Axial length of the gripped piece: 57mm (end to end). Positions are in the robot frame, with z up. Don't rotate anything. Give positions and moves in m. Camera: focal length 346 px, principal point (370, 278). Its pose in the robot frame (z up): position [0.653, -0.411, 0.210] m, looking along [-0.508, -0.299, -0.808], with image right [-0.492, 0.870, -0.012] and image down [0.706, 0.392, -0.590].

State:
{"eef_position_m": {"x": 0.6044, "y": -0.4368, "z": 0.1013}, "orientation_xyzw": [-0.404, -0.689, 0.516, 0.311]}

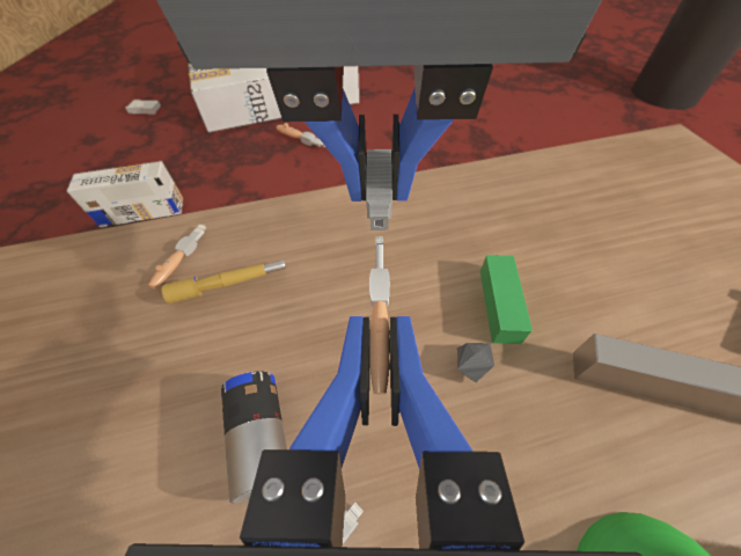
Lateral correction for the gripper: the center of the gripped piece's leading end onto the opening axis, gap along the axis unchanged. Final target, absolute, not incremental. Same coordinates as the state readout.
{"x": 0.6044, "y": -0.4368, "z": 0.1013}
